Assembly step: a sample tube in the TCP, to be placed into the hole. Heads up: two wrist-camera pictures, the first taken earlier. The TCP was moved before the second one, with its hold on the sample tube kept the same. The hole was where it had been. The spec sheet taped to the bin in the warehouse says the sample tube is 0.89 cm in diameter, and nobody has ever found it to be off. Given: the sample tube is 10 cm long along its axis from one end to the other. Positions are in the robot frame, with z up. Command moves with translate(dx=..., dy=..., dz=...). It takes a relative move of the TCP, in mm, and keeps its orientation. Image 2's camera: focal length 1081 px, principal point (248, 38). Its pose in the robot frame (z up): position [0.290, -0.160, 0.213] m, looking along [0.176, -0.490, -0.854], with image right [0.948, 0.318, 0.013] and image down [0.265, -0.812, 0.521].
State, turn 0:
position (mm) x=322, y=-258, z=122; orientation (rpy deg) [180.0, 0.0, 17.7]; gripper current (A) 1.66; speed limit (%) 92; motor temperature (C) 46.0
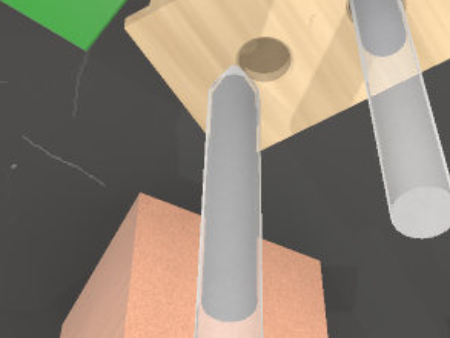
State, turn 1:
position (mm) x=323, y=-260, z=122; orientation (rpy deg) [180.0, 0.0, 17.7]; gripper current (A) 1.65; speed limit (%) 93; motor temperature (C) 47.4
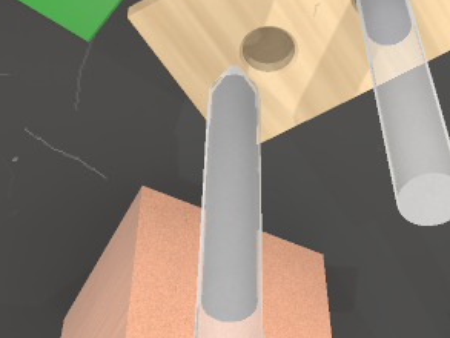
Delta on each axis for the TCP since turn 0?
x=1, y=-2, z=0
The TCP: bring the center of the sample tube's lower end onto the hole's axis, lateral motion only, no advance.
translate(dx=5, dy=4, dz=0)
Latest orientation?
[180.0, 0.0, 17.7]
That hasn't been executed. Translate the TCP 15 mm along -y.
translate(dx=0, dy=-15, dz=0)
